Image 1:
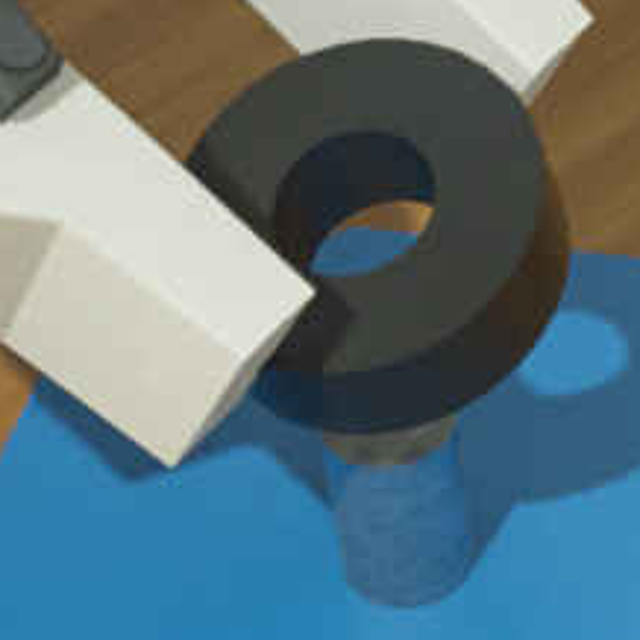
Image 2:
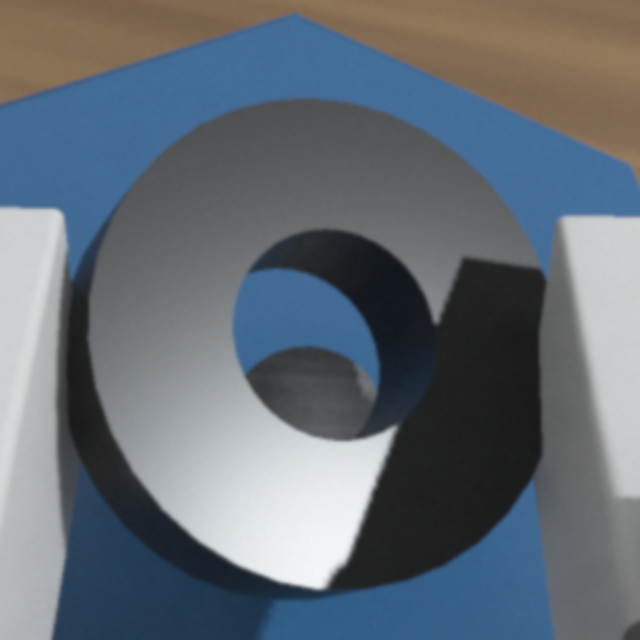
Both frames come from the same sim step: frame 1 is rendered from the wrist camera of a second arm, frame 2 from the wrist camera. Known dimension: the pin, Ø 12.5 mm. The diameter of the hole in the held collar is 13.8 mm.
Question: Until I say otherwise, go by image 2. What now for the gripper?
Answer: Tilt the held collar's back end 19.3° left, pivoting on its bottom. Move the held collar 1 mm right and 1 mm down in the image. Then guide it straight on.
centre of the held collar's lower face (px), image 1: (387, 271)
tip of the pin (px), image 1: (387, 419)
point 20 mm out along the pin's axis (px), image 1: (361, 238)
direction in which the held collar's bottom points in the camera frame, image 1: [0.21, 0.32, 0.92]
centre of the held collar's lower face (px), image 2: (286, 365)
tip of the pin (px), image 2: (306, 423)
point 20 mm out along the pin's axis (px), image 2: (307, 370)
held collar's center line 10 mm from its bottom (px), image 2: (336, 333)
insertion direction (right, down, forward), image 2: [-0.01, 0.29, 0.96]
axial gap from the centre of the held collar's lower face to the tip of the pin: 16 mm
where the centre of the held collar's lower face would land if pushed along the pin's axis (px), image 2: (288, 408)
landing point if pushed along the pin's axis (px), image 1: (407, 414)
